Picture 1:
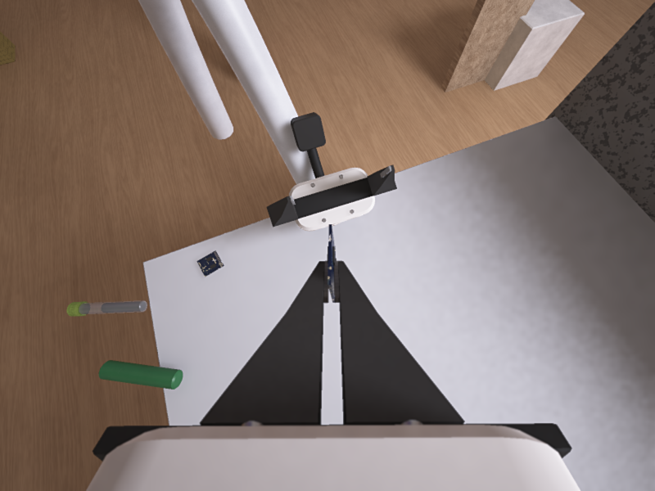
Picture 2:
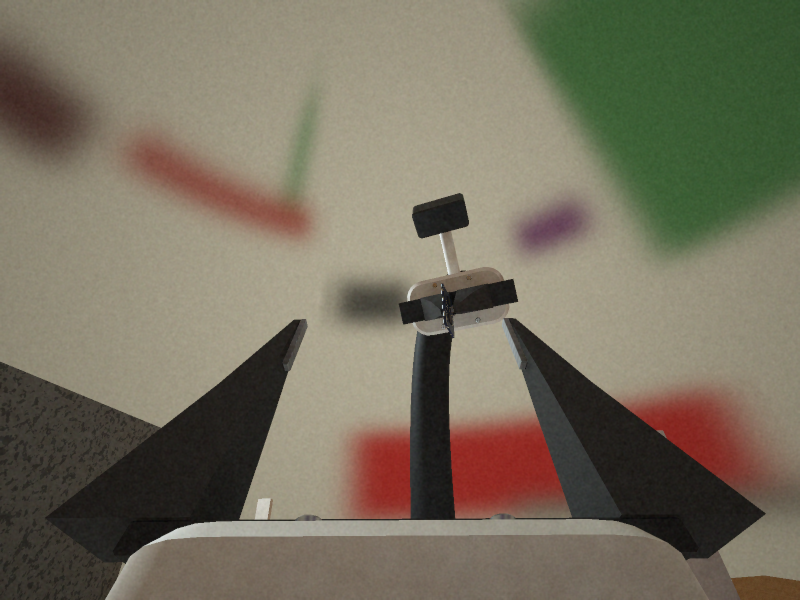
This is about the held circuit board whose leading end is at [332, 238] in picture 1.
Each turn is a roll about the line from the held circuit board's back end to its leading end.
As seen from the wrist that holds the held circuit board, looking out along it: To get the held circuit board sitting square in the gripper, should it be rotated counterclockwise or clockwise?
clockwise
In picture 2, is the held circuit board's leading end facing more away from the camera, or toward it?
toward
